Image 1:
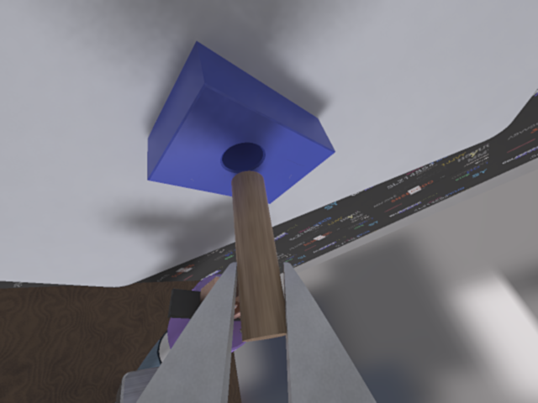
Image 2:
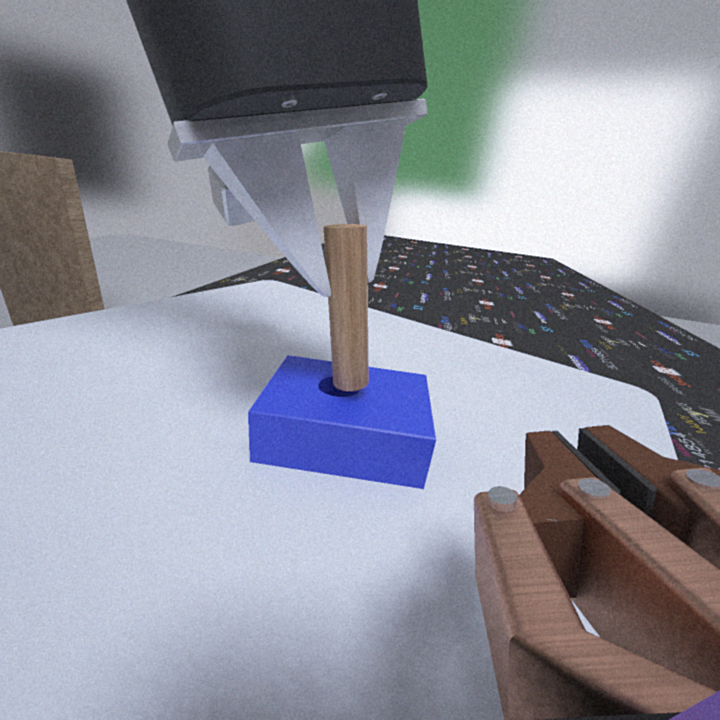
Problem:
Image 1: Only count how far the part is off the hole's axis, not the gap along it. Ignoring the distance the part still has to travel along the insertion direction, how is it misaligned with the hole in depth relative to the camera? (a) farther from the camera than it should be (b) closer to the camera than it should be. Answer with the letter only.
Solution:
a
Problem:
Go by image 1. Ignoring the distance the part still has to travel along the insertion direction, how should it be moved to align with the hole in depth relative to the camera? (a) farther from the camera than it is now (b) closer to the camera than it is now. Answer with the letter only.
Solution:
b
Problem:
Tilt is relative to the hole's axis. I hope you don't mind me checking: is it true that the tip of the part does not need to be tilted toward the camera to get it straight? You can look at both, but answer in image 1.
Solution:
No
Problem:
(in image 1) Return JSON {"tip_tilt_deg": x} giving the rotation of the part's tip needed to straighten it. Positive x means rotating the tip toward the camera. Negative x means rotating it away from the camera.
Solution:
{"tip_tilt_deg": 5}
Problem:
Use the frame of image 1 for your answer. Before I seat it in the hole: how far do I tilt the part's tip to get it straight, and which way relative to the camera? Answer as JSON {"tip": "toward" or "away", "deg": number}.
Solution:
{"tip": "toward", "deg": 5}
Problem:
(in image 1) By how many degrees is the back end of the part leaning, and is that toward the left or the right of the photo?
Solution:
6°, toward the left.
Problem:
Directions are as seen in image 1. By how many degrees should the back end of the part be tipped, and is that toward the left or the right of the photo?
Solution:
6°, toward the right.
